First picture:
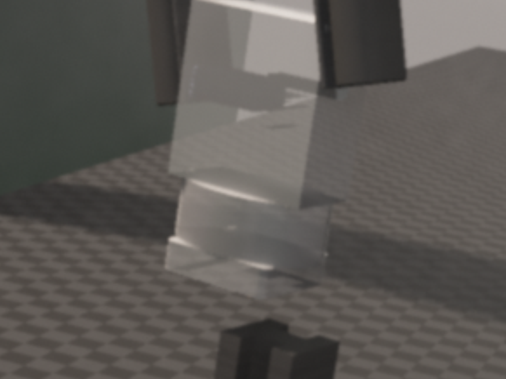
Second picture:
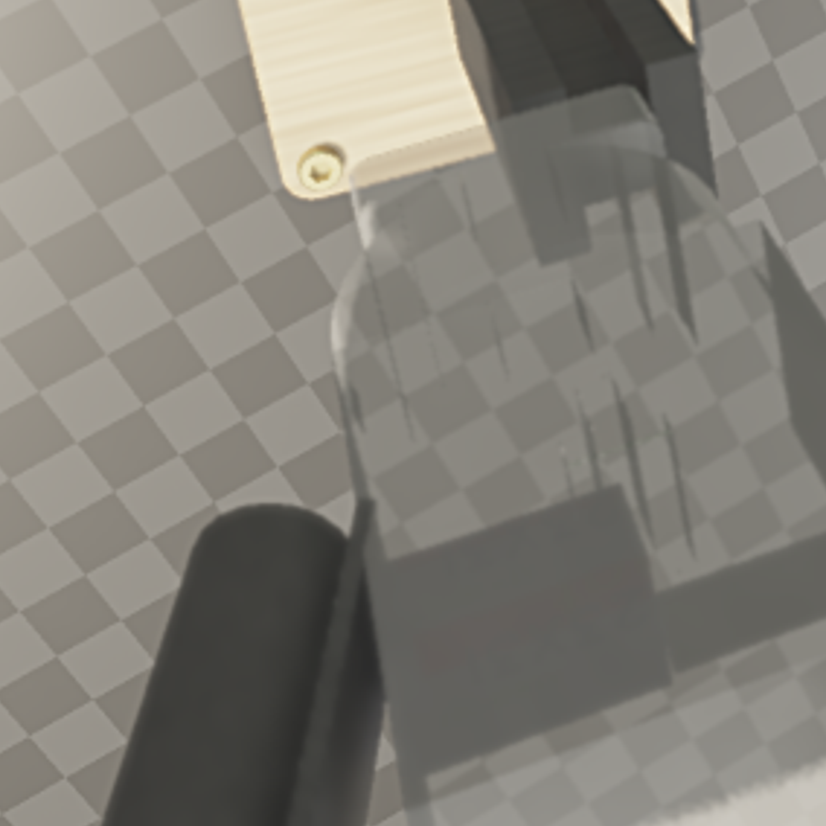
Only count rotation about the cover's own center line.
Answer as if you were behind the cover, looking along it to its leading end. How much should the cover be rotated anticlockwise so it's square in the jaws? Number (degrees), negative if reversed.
-9.1
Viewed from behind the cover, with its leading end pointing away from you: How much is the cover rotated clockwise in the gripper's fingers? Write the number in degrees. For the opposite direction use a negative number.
-9.1
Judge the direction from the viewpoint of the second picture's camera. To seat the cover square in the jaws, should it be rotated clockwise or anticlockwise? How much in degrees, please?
9.1 degrees clockwise
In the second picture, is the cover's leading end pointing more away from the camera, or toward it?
away
